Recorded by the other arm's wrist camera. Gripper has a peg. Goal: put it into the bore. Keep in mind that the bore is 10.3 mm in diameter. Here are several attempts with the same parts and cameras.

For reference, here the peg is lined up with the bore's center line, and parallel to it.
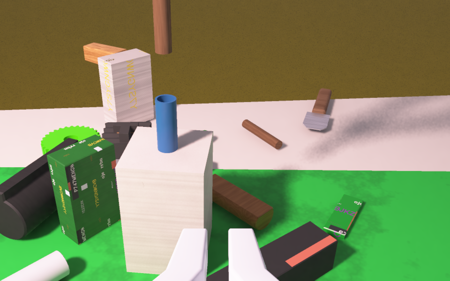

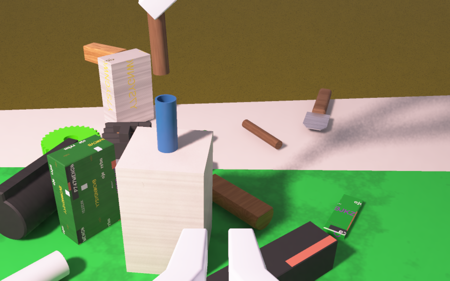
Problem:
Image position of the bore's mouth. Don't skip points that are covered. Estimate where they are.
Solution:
(165,98)

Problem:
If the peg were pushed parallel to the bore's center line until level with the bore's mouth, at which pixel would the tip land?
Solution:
(162,98)

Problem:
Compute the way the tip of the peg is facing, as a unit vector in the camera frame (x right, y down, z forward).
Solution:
[0.02, 0.88, 0.48]

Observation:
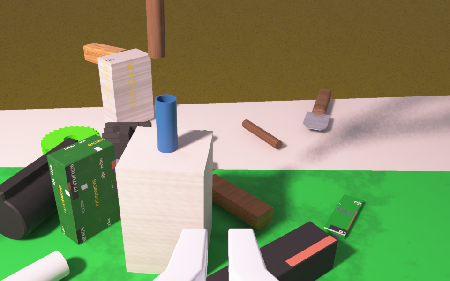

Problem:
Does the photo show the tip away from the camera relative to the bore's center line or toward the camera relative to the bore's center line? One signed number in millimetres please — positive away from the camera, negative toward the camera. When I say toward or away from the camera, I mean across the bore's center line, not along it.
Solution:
-2.5

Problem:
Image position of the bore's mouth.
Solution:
(165,98)

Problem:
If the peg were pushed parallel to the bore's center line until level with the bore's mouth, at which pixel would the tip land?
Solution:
(158,100)

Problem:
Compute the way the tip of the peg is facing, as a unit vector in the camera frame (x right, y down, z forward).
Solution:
[-0.05, 0.87, 0.49]

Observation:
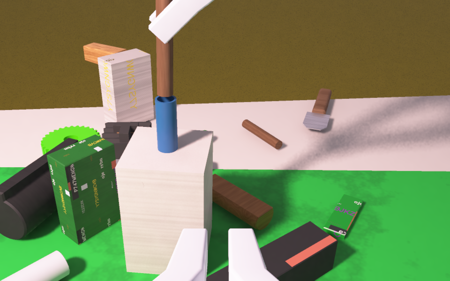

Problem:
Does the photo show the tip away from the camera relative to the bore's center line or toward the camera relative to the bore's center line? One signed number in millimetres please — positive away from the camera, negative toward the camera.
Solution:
0.1

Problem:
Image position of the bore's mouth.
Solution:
(165,98)

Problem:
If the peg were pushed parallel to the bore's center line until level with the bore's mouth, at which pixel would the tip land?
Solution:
(165,98)

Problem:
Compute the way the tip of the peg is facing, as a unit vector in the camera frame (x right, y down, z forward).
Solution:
[-0.05, 0.88, 0.46]

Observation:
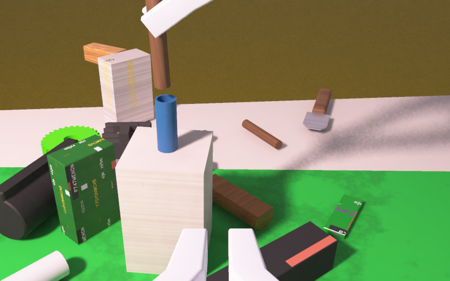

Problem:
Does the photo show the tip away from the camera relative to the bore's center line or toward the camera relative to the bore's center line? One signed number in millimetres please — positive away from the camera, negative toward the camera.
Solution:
-0.4

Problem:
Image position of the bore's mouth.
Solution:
(165,98)

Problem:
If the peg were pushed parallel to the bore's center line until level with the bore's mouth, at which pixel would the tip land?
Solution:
(163,99)

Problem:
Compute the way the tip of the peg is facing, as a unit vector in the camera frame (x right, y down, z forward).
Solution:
[0.01, 0.83, 0.56]

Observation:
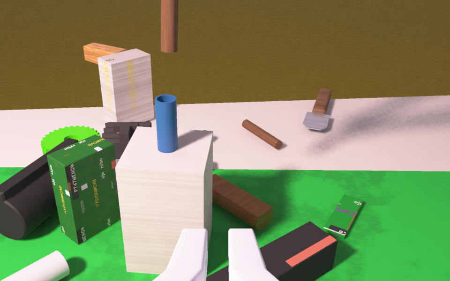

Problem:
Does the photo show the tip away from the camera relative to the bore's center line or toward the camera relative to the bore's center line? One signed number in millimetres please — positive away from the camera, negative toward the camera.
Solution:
6.4

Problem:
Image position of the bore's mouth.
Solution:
(165,98)

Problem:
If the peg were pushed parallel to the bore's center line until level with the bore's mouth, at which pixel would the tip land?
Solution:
(170,94)

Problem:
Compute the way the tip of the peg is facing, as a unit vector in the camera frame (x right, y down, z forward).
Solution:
[-0.07, 0.88, 0.48]

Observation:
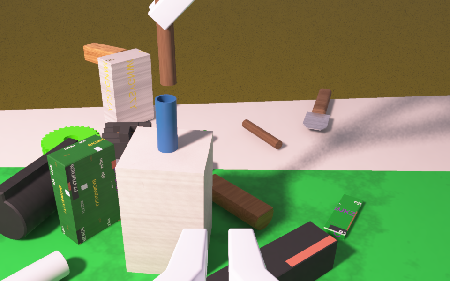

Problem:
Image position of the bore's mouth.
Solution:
(165,98)

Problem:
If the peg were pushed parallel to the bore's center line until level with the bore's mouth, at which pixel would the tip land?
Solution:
(169,98)

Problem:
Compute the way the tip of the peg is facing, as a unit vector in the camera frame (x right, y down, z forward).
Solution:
[0.00, 0.89, 0.45]

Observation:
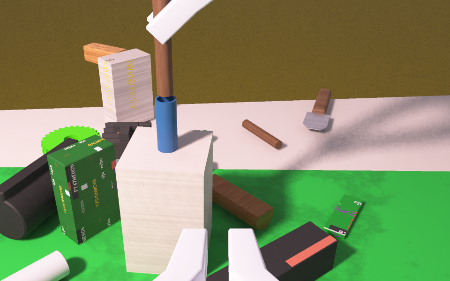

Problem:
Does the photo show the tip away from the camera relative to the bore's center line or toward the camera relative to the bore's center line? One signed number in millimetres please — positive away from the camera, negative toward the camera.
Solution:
0.3

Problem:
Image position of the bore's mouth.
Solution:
(165,98)

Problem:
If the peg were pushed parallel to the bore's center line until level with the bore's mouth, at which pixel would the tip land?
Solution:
(165,98)

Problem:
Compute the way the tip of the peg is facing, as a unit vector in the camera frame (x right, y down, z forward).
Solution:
[-0.03, 0.87, 0.50]
